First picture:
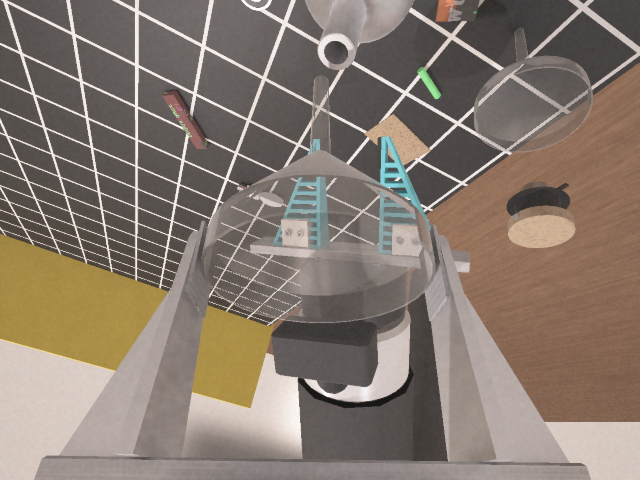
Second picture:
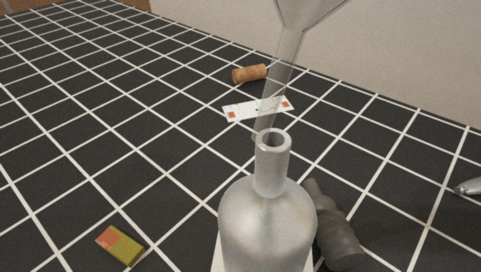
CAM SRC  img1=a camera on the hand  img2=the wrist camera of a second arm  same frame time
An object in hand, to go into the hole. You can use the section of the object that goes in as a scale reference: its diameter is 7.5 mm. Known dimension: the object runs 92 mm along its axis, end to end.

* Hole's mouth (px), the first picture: [336, 52]
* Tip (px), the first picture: [321, 81]
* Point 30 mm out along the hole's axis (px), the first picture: [320, 100]
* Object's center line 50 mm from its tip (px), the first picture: [319, 170]
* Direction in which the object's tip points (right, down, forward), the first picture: [0.01, -0.83, 0.56]
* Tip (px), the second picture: [258, 138]
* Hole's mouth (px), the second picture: [273, 139]
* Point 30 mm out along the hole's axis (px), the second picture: [278, 77]
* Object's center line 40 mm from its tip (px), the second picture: [289, 42]
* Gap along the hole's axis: 7.1 mm
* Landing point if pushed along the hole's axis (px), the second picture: [258, 151]
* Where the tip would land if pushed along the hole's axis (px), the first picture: [324, 71]
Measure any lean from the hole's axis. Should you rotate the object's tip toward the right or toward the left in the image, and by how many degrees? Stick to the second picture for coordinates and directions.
Toward the right, 11°
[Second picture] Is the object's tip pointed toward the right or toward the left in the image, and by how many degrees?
Toward the left, 11°
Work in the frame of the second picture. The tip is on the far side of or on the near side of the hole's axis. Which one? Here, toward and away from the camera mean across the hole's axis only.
Near side
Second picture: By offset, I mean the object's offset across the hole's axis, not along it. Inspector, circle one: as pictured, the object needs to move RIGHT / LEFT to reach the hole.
Right
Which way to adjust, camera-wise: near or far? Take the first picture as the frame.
Near.
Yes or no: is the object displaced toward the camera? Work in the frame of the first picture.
No
